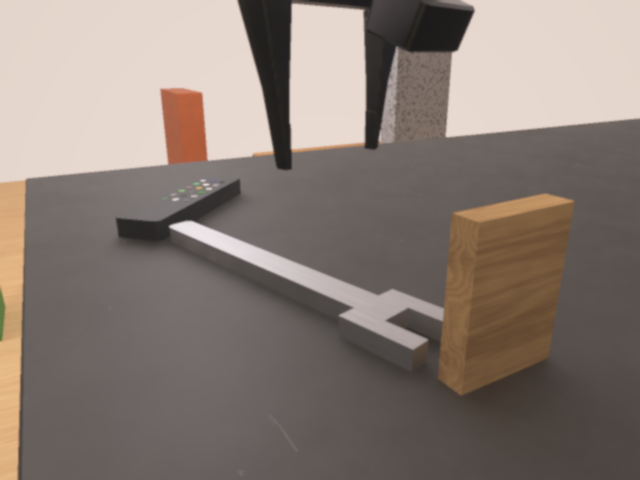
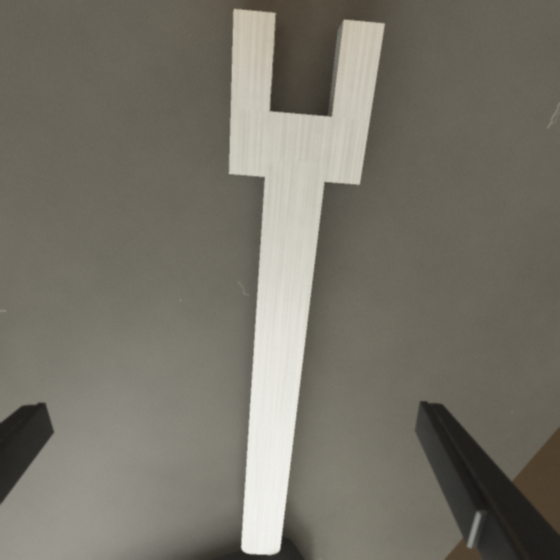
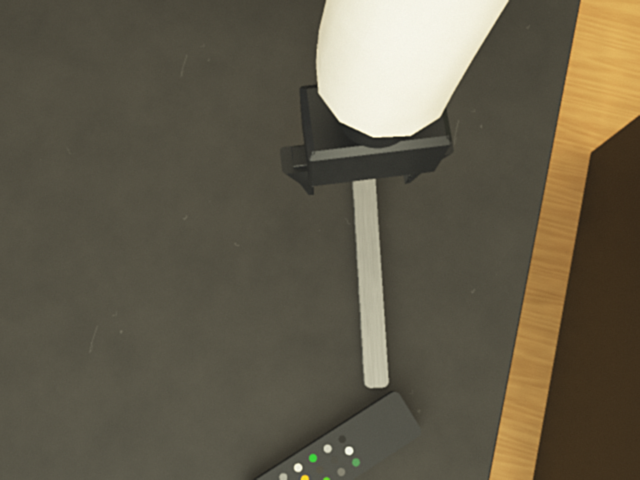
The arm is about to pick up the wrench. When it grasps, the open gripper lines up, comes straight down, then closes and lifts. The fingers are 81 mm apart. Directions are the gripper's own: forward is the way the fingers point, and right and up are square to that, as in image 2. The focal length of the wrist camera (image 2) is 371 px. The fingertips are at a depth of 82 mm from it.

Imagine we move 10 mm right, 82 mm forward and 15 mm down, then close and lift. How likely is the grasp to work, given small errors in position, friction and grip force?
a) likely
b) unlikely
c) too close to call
c

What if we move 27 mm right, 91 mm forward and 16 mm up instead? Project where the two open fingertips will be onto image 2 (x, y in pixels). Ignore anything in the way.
(223, 236) and (410, 235)

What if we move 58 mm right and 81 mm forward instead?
(297, 279) and (487, 278)

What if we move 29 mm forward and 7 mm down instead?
(112, 364) and (381, 363)

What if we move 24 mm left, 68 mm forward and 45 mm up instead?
(62, 173) and (297, 173)

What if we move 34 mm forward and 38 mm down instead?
(132, 432) and (367, 431)

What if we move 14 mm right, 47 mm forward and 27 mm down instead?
(180, 381) and (401, 380)

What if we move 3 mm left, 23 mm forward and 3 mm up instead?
(87, 348) and (379, 347)
